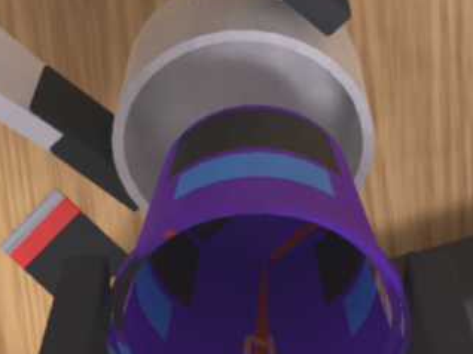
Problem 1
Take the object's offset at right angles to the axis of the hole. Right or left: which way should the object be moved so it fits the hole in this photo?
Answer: left

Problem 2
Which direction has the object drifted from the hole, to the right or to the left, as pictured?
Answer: It has drifted to the right.

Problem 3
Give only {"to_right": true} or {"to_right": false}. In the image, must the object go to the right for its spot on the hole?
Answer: {"to_right": false}

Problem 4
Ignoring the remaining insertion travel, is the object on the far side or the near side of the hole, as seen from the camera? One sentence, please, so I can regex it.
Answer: It is on the far side.
